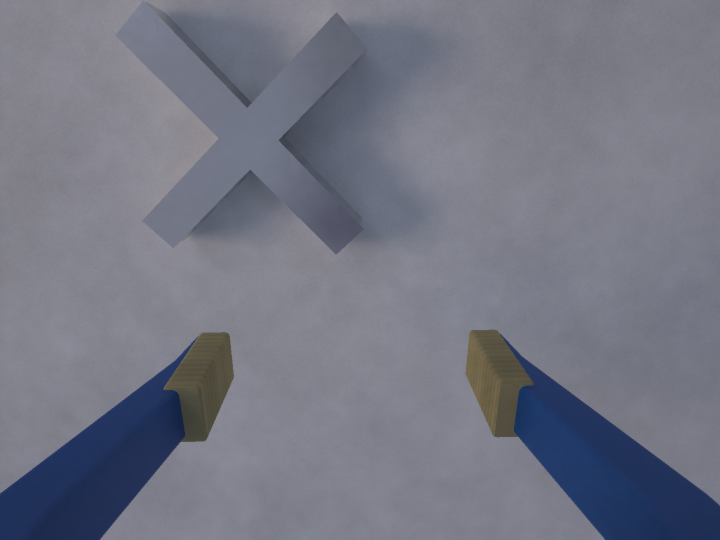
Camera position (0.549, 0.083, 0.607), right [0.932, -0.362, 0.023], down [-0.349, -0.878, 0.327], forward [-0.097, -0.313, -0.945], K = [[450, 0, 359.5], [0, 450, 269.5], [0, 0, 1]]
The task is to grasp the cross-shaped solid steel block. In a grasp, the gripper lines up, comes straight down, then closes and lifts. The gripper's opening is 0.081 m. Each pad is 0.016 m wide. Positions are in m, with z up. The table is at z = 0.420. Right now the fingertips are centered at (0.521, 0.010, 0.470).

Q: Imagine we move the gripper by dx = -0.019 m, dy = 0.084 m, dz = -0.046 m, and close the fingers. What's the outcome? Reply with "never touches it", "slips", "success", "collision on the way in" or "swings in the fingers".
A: success

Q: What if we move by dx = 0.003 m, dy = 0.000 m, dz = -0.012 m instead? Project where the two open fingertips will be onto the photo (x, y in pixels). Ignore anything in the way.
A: (247, 337) and (467, 335)

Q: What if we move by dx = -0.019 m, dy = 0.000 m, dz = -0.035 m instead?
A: (211, 328) and (403, 326)
